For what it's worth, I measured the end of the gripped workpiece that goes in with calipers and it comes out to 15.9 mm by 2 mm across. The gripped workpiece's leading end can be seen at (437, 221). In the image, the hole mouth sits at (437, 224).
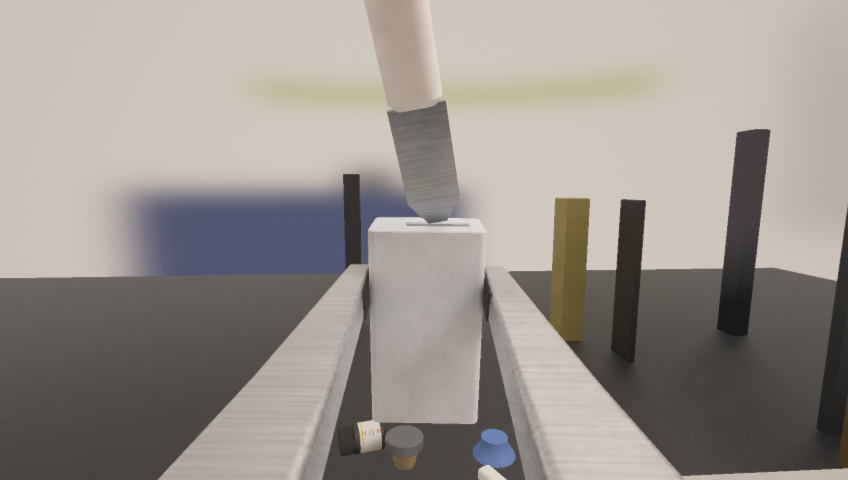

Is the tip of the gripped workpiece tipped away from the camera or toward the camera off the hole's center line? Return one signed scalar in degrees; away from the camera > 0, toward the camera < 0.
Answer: 19
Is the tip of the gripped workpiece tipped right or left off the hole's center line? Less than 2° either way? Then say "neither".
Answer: Right
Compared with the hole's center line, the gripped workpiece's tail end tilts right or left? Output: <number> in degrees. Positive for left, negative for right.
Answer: 10
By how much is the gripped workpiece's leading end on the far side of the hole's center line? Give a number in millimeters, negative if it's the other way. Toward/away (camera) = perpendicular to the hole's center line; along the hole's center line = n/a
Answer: 0.1
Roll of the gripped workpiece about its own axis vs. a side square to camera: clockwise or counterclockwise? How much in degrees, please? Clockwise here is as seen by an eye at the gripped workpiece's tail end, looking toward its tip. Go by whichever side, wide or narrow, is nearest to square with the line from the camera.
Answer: Clockwise, 3°
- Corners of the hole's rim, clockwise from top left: (406, 222), (467, 222), (469, 226), (405, 225)
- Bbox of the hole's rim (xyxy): [405, 222, 469, 226]
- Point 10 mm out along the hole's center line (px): (437, 192)
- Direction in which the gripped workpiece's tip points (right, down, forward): [0.18, 0.82, 0.54]
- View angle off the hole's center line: 79°
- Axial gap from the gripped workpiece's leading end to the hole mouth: 0.9 mm
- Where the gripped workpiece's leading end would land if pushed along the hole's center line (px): (437, 224)
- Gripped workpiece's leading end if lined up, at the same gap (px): (437, 221)
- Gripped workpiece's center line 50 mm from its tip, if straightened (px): (441, 47)
